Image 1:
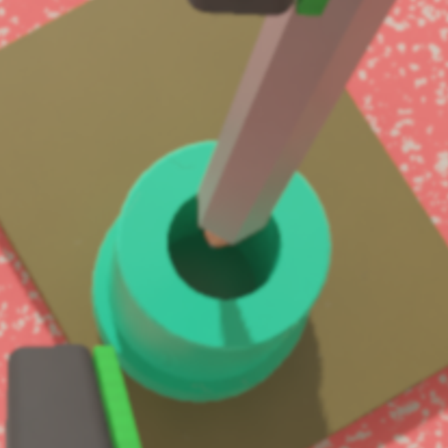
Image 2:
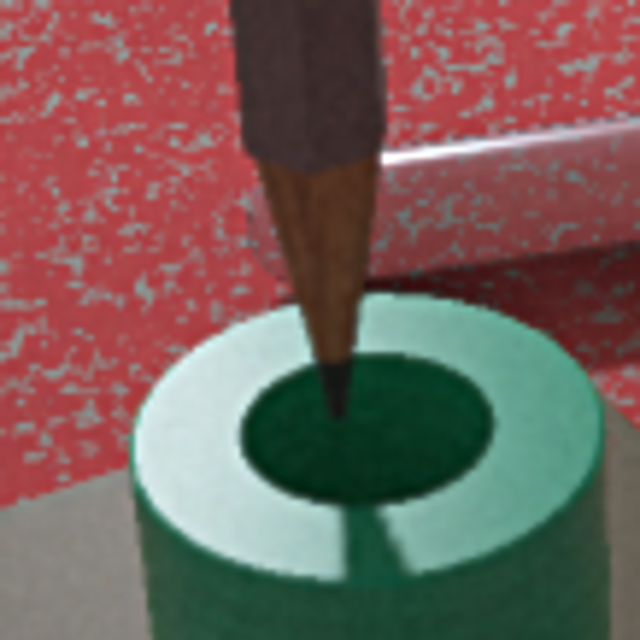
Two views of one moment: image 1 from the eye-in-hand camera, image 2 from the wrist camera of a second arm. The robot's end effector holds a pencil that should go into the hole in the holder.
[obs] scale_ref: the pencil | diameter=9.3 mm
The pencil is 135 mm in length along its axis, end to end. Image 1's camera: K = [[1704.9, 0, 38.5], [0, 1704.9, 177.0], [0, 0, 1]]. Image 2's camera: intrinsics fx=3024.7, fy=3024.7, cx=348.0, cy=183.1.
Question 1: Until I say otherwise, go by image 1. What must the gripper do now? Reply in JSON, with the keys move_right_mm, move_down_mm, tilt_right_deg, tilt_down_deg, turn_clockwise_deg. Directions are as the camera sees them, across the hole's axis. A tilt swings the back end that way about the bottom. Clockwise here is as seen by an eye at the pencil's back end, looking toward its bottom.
{"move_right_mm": 1.6, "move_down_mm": -0.4, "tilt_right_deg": 0, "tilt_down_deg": 0, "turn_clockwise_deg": 0}
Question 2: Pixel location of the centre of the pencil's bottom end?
(213, 244)
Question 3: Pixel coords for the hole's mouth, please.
(224, 243)
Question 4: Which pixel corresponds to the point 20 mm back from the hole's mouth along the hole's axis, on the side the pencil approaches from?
(242, 208)
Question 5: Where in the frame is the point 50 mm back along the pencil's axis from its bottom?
(263, 141)
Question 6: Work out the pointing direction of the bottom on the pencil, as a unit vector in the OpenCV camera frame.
[-0.01, 0.26, 0.97]
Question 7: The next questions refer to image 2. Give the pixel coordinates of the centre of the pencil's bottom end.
(338, 415)
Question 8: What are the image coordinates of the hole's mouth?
(366, 427)
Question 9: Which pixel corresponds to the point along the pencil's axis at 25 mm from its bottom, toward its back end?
(311, 61)
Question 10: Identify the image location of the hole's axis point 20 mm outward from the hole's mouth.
(345, 151)
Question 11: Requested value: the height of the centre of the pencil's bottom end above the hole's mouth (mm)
1.2 mm
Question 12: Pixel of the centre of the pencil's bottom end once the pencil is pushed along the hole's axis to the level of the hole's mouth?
(340, 431)
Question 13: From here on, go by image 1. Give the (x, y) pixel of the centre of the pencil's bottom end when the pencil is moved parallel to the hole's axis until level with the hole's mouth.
(212, 246)
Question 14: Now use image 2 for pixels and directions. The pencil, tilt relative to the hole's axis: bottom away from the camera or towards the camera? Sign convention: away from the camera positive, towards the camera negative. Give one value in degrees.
0
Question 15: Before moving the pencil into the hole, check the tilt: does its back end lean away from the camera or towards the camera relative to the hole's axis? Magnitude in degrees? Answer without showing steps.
0 degrees
